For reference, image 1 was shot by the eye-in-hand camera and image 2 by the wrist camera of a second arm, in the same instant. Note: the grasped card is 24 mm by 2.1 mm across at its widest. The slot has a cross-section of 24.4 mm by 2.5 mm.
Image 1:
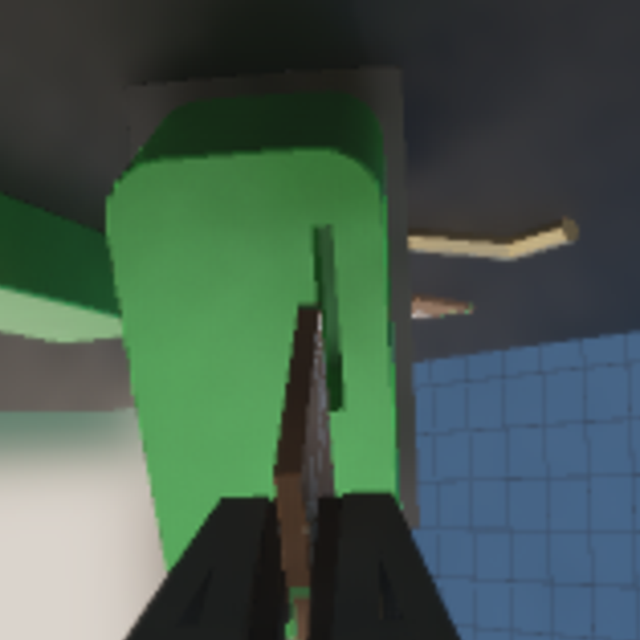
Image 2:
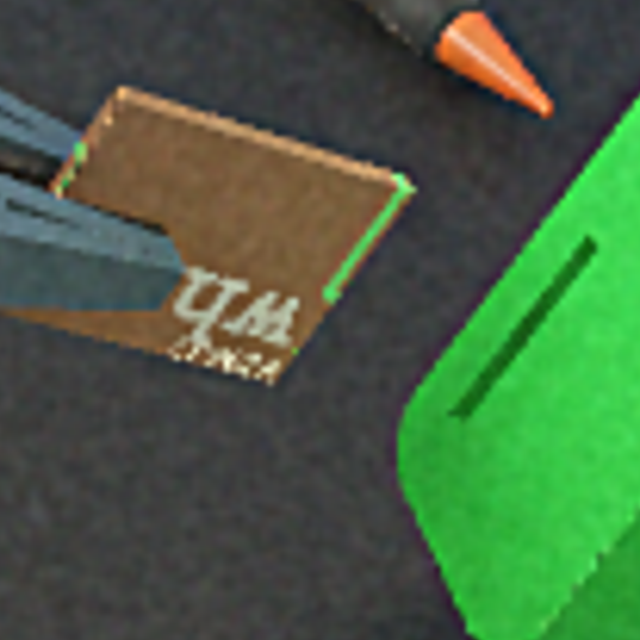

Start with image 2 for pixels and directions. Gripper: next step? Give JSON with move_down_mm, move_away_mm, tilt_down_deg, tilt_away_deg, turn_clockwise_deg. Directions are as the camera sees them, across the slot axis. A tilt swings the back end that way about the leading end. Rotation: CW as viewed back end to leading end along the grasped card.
{"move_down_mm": -0.1, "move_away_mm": 0.1, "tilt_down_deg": 0, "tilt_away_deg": 0, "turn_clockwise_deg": 0}
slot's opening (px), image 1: (328, 321)
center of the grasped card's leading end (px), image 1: (318, 410)
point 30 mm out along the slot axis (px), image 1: (316, 447)
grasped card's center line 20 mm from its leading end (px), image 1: (309, 520)
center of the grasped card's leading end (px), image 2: (341, 282)
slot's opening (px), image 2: (522, 333)
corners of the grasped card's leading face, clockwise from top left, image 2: (408, 178), (416, 192), (275, 383), (268, 368)
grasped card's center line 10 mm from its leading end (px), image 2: (254, 257)
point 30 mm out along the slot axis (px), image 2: (275, 262)
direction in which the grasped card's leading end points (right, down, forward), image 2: [0.75, 0.30, 0.58]
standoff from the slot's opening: 22.5 mm
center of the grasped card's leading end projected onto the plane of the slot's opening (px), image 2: (523, 334)
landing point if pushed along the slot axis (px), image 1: (327, 321)
